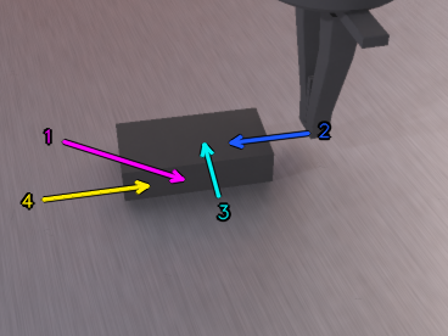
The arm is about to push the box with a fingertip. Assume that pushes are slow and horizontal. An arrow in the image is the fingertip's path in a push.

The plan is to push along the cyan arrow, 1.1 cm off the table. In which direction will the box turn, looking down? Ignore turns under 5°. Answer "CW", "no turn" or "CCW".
CCW
